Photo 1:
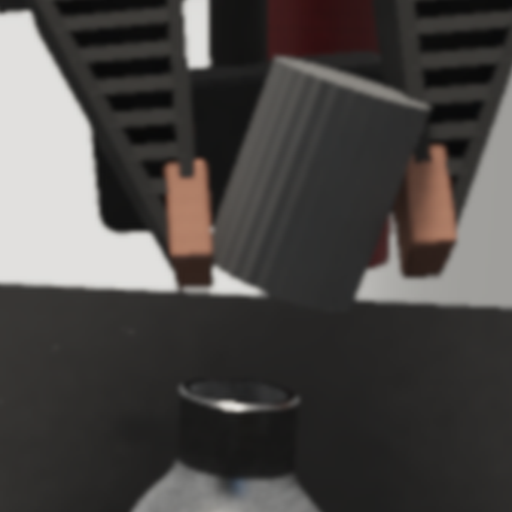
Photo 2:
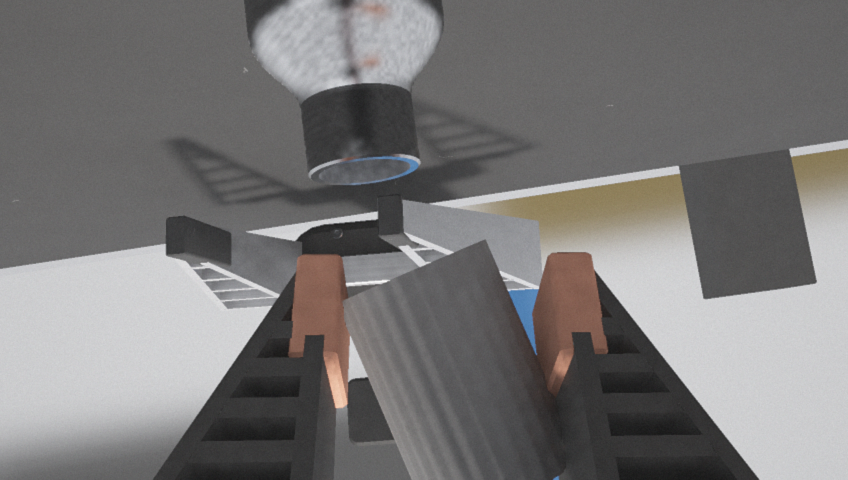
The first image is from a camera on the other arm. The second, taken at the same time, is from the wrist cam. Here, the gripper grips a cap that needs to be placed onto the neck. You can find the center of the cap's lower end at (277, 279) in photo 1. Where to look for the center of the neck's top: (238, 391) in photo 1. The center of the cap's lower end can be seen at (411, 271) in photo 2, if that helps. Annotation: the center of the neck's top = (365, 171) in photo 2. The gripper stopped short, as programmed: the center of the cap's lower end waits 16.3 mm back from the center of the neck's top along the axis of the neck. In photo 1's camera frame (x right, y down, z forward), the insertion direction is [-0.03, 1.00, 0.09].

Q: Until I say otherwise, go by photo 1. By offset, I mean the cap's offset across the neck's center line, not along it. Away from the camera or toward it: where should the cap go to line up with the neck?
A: Toward it
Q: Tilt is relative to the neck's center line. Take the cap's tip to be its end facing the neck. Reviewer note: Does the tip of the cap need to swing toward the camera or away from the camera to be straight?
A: The tip needs to swing 4° toward the camera.
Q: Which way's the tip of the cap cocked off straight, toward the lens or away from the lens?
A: Away
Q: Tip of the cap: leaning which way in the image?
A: Left
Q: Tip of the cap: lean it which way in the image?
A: Right
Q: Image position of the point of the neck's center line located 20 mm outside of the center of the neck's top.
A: (246, 258)
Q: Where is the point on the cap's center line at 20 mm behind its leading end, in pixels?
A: (324, 155)
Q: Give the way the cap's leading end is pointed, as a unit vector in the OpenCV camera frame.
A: [-0.28, 0.93, 0.22]
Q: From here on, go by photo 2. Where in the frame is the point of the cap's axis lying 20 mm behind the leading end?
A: (468, 402)
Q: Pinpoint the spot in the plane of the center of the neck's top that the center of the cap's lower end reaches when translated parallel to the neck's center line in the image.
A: (396, 159)
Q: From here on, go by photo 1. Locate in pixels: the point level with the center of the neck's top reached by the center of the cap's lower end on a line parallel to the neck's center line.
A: (270, 386)
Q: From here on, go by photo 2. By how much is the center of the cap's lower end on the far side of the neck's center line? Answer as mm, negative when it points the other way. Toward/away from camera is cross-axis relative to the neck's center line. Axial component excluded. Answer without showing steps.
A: -5.2
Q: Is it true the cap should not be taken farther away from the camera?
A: No
